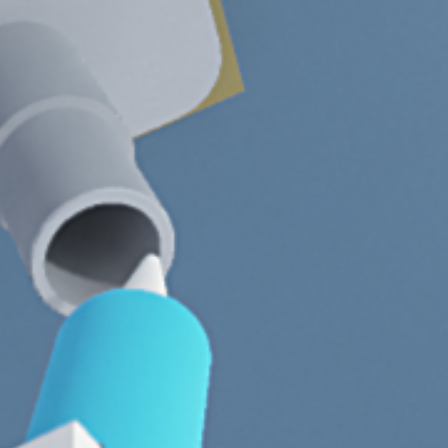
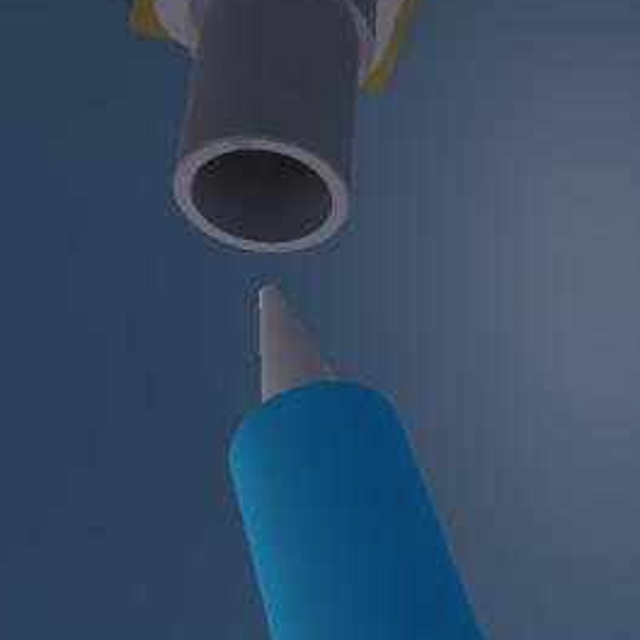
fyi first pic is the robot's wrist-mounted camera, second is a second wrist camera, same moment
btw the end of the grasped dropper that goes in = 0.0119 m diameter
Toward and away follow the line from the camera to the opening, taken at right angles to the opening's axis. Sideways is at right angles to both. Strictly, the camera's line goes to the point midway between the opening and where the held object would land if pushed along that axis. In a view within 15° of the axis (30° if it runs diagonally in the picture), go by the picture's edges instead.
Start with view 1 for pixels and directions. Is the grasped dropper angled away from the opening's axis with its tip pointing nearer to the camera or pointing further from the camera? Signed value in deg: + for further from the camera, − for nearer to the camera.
15

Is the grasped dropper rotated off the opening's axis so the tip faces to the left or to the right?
Right

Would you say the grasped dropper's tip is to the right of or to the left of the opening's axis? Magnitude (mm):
Right, 5.8 mm

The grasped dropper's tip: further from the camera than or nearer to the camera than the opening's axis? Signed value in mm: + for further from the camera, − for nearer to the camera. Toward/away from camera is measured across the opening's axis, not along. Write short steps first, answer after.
View 1: tip at (151, 262), opening at (102, 256)
View 2: tip at (268, 292), opening at (262, 198)
Let g be the gap along the axis, d the offset away from view 1's camera, and s the offset to the right in view 1
s ≈ 5.8 mm
In view 1 it looks 4.1 mm out along the axis: 0.53 g + 0.84 d - 0.02 s = 4.1
In view 2 it looks 12.1 mm out along the axis: 0.74 g + 0.02 d + 0.67 s = 12.1
Solving: g = 11.2 mm, d = -2.0 mm
=> -2.0

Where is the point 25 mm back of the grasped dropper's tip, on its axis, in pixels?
(135, 338)

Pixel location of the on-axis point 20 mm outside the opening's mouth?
(137, 323)

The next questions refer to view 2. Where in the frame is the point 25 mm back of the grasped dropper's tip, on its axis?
(307, 414)

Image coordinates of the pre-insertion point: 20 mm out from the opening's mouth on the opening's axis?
(247, 316)

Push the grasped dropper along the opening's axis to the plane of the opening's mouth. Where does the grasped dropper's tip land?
(275, 228)

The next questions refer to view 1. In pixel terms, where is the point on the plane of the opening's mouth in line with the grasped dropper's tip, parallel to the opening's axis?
(131, 227)
